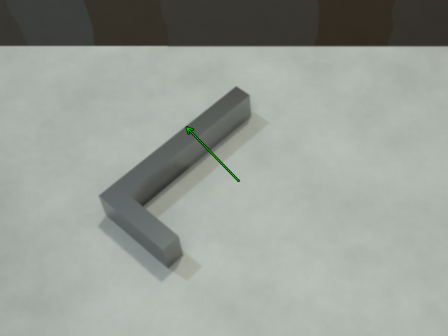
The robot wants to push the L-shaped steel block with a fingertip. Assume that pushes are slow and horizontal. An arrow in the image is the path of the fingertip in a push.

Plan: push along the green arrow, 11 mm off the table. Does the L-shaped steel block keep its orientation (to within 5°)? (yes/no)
no
